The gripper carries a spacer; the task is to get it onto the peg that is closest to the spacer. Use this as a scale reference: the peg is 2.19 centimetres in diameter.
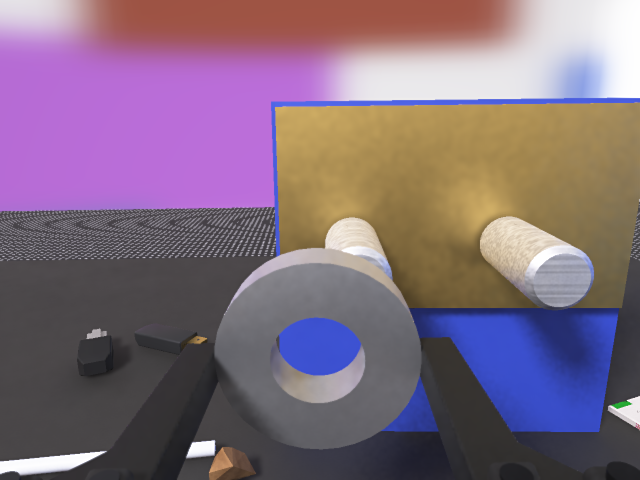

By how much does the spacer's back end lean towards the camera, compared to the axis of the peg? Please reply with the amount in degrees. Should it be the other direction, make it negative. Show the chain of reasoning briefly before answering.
Leading end at [318, 337]
10 mm back along its center line: [317, 356]
If it were straight, that would be at [317, 356]
The difference has a component of 0.4 px farther from the camera
At about 3.74 px/mm, that's 0.4 / 3.74 = 0.1 mm
Its back end leans asin(0.1 / 10) = 1° that way, so its leading end points closer to the camera
=> -1
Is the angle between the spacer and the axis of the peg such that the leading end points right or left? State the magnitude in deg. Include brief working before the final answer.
Leading end at [318, 337]
10 mm back along its center line: [317, 356]
If it were straight, that would be at [317, 356]
The difference has a component of 0.2 px left
At about 4.12 px/mm, that's 0.2 / 4.12 = 0.0 mm
Its back end leans asin(0.0 / 10) = 0° that way
=> 0 degrees
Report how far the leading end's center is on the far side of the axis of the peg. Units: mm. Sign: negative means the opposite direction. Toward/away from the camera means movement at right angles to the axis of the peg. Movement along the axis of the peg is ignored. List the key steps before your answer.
Leading end at [318, 337], peg at [358, 281]
Gap along the axis ≈ 27.6 mm
Pushed straight on, it lands at [320, 298]
Its miss has a component of 14.7 px farther from the camera
Scale that way ≈ 2.95 px/mm
Offset = 14.7 / 2.95 = 5.0 mm
=> 5.0
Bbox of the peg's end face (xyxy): [330, 254, 386, 307]
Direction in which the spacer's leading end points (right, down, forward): [0.02, -0.26, 0.96]
